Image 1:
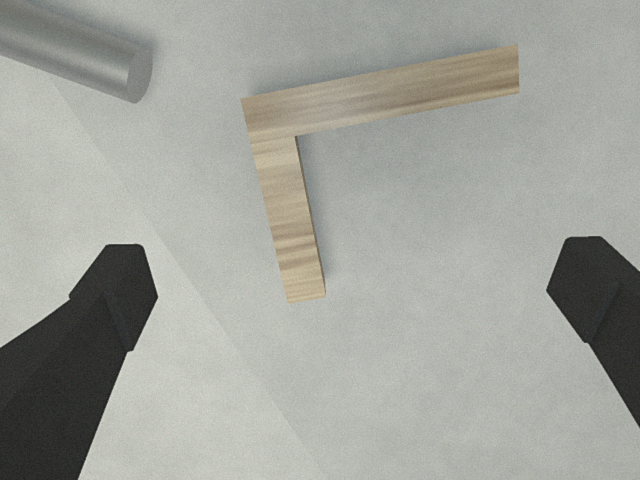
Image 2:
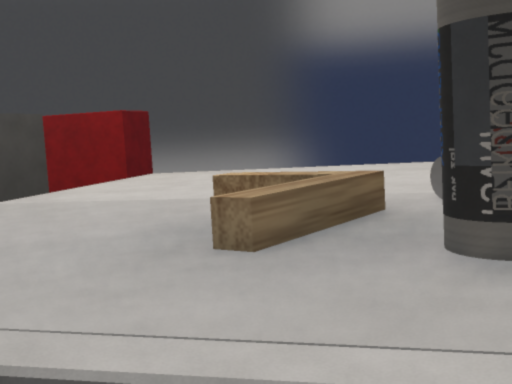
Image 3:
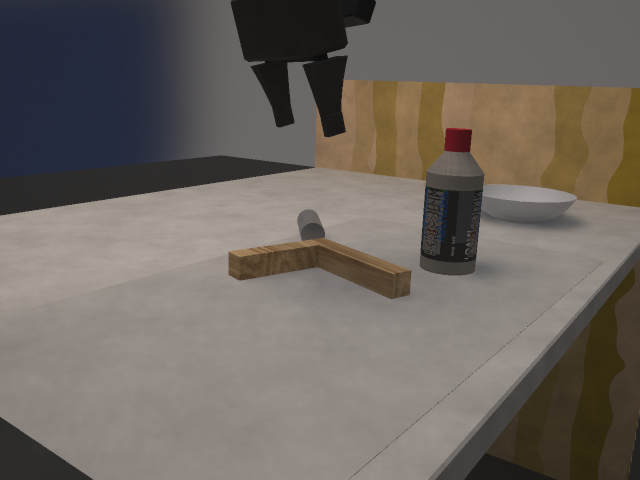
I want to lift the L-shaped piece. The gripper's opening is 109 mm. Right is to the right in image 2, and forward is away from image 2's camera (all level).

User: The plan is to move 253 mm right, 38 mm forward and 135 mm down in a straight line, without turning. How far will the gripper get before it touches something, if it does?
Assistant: All the way
